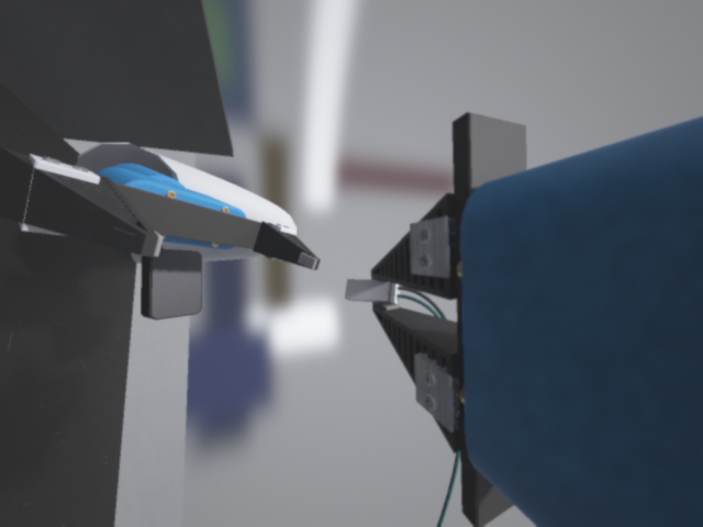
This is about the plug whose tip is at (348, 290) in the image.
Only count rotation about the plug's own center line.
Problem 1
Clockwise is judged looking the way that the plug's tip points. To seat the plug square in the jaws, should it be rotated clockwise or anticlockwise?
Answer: Anticlockwise
